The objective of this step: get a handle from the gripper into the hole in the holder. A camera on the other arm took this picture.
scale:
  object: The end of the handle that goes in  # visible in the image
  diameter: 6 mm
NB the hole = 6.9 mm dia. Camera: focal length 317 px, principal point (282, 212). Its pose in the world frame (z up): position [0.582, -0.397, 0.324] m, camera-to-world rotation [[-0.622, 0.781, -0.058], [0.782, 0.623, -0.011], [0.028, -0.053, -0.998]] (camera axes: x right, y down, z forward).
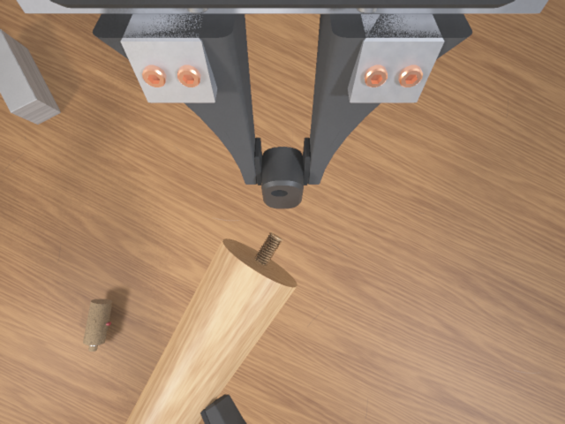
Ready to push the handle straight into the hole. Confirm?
No. Tilt the handle's tail end 31.4 degrees to the right and 22.9 degrees nearer to the camera, pivoting on its leading end. Move the handle 1.0 mm to the right and 1.9 mm further from the camera. Then slide it straight in.

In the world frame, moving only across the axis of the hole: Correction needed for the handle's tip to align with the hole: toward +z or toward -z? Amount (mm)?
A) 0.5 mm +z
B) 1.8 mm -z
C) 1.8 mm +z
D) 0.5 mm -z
B

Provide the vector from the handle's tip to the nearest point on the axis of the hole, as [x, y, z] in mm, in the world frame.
[-0.2, 1.2, -1.8]

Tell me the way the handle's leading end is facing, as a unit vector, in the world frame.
[-0.99, -0.12, 0.10]

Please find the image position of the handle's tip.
(276, 235)

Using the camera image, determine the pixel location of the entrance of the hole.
(279, 193)

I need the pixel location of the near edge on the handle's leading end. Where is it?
(275, 236)

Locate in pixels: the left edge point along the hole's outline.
(270, 193)

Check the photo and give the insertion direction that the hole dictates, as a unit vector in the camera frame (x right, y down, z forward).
[0.00, -0.94, 0.34]

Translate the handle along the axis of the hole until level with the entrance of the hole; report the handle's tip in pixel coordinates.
(276, 191)

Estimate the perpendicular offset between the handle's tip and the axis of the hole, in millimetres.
2.1
